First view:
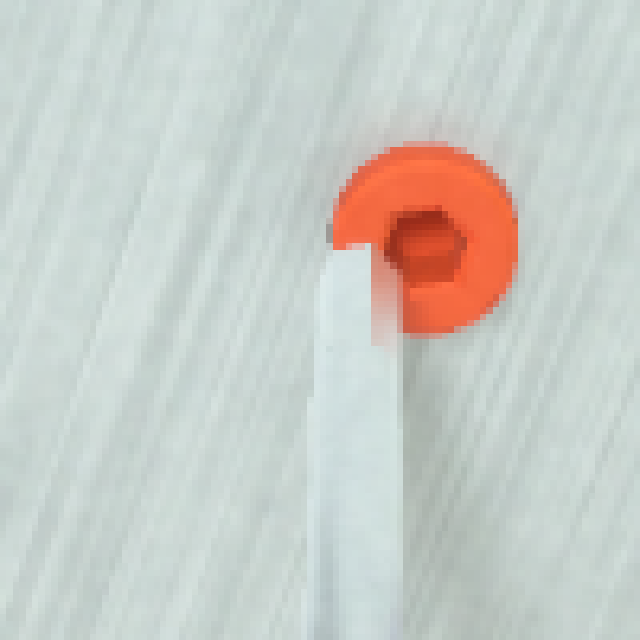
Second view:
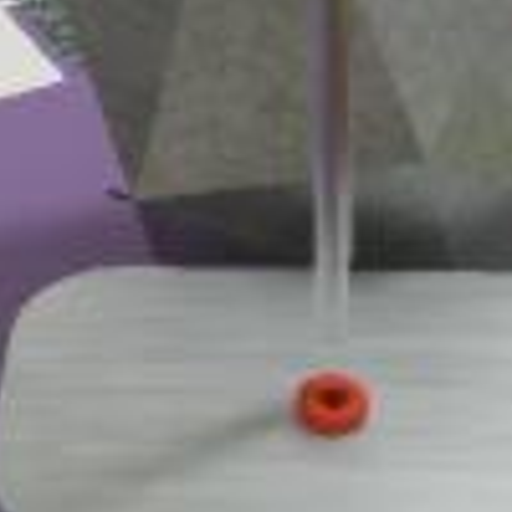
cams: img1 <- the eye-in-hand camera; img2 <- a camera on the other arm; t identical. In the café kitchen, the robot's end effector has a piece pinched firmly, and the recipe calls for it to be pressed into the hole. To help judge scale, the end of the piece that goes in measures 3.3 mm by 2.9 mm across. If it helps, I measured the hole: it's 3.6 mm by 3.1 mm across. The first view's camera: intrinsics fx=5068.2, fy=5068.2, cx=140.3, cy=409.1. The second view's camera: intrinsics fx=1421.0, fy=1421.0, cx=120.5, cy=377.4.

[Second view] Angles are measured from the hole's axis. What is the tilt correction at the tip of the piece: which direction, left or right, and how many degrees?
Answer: Left, 3°

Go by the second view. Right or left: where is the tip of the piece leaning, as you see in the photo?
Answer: right

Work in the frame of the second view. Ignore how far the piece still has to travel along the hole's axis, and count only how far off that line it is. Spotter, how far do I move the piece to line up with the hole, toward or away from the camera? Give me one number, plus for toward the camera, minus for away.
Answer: +2.8 mm

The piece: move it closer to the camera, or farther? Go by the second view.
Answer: Closer
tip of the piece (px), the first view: (358, 278)
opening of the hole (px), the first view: (425, 251)
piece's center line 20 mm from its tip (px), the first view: (355, 495)
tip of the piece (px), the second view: (331, 341)
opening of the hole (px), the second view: (332, 395)
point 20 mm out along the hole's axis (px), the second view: (345, 240)
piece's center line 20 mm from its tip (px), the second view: (333, 179)
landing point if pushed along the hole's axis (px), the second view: (328, 377)
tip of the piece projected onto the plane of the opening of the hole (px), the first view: (356, 236)

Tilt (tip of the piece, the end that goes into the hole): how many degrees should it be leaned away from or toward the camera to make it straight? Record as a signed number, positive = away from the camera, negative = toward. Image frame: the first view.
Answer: 3°
